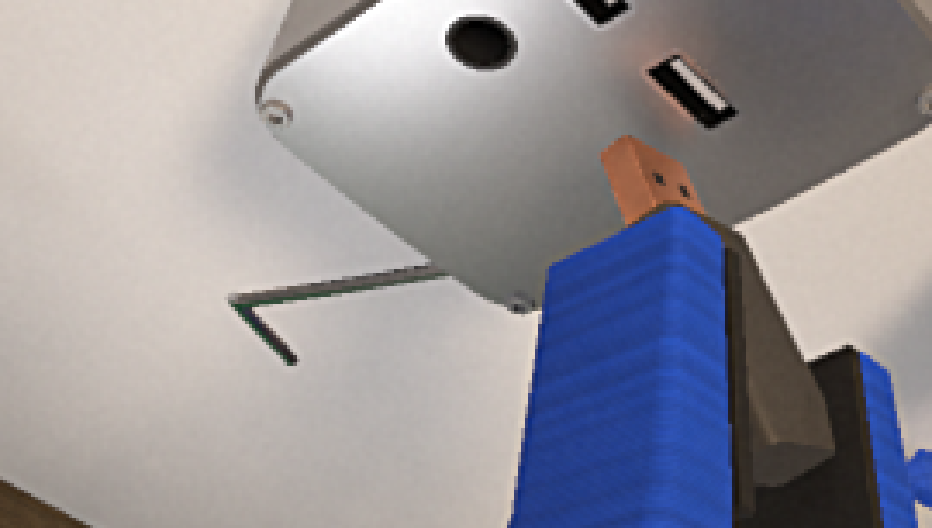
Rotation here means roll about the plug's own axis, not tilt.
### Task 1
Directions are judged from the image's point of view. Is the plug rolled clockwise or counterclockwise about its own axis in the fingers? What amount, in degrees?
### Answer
Counterclockwise, 2°
